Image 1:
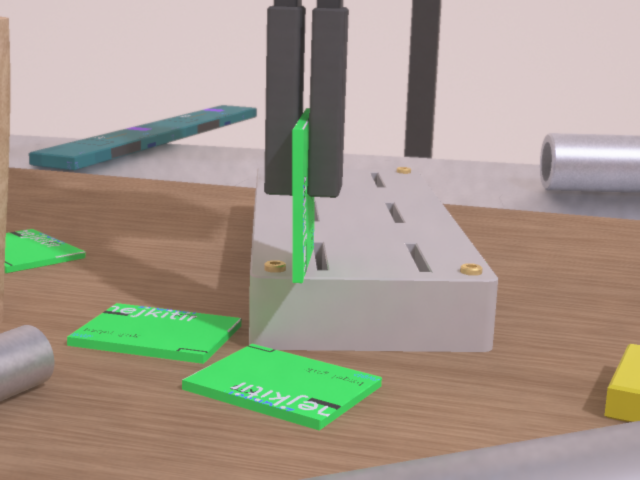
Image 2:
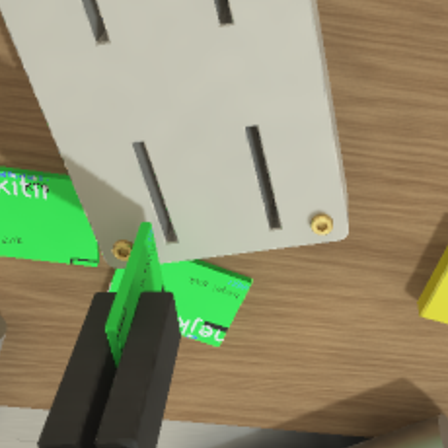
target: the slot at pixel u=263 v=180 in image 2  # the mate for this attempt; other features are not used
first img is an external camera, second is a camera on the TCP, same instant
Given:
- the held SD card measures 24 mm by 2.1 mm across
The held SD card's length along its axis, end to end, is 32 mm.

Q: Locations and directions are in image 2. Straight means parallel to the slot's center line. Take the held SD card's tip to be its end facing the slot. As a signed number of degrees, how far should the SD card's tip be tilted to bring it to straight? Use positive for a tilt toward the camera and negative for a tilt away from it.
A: -2.5°
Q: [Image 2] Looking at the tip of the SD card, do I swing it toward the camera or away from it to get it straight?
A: Away
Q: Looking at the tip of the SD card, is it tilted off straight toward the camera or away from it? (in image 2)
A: Toward
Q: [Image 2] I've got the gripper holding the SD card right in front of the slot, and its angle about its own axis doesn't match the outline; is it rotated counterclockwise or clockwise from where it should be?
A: It's rotated 8.0° clockwise from where it should be.
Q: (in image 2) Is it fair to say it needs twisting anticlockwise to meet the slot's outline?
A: Yes
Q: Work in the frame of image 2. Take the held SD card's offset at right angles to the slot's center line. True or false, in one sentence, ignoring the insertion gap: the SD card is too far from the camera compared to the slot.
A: True, it is too far from the camera.
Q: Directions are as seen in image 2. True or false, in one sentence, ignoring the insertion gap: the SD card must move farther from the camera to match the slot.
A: False, it must not move farther from the camera.
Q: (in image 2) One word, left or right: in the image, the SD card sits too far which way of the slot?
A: left
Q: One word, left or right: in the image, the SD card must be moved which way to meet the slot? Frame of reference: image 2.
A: right
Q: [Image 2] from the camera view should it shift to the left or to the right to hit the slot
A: to the right
